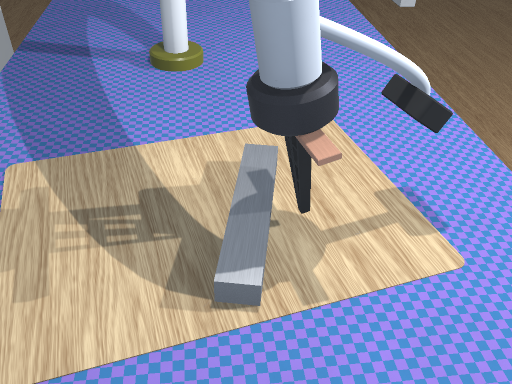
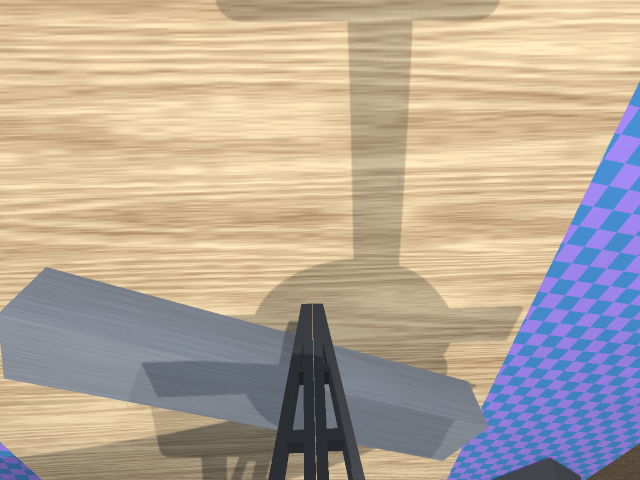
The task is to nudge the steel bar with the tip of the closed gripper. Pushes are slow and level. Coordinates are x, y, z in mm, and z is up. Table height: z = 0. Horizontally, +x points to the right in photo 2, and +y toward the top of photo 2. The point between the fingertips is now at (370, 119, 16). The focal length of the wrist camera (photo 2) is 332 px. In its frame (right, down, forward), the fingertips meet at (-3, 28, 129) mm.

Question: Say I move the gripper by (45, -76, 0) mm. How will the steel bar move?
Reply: It slides, and turns clockwise by about 10° (seen from above).

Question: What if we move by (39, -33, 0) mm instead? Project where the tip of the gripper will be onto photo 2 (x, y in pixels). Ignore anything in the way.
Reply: (400, 360)

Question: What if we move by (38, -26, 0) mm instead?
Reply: (401, 350)

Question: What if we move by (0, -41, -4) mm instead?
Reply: (313, 365)

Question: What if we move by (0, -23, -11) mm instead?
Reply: (312, 329)

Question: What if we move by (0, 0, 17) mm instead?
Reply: (313, 346)
